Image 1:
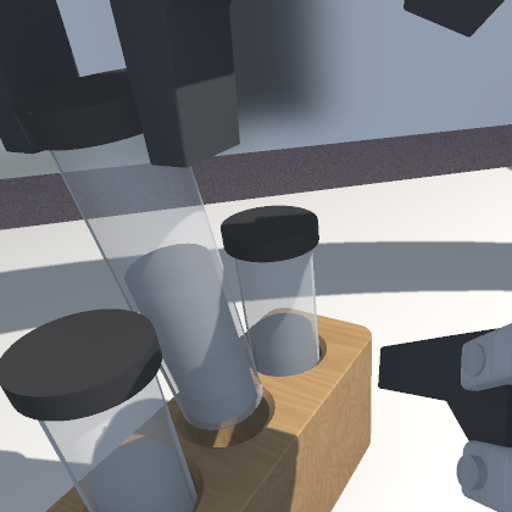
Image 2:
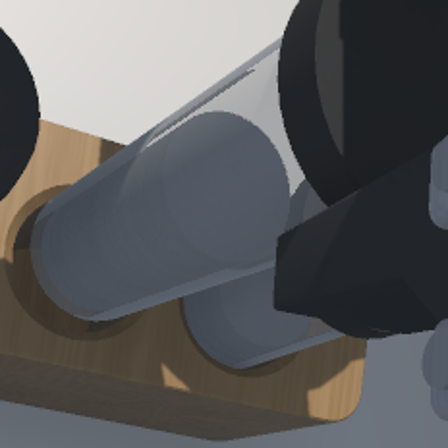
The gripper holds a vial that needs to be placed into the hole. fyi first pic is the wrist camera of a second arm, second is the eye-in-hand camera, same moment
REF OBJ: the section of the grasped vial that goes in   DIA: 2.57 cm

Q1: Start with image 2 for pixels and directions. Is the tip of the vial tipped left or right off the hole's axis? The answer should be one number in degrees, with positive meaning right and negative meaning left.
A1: -6.8
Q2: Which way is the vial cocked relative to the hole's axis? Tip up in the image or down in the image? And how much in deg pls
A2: up, 2.8 degrees
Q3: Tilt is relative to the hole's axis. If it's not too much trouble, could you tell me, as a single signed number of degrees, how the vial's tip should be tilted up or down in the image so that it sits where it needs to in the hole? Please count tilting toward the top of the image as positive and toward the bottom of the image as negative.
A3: -2.8°
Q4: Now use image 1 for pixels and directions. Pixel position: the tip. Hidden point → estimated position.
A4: (223, 400)
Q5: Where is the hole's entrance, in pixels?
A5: (226, 411)
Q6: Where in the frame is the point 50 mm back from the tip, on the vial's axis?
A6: (168, 265)
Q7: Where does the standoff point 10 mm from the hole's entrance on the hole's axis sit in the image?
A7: (221, 388)
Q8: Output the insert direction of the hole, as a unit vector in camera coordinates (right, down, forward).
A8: [0.04, 0.80, 0.59]
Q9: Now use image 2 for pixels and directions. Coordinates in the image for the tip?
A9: (91, 255)
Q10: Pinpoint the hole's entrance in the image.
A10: (83, 262)
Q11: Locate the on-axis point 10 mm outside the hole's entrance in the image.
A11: (98, 248)
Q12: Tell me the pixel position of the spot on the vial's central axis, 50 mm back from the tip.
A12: (229, 186)
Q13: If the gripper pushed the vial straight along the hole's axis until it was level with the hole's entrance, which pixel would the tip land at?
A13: (84, 262)
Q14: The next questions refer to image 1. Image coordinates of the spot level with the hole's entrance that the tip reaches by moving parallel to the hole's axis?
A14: (226, 411)
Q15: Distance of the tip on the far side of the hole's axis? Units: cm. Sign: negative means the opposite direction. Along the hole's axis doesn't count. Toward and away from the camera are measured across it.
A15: 0.0
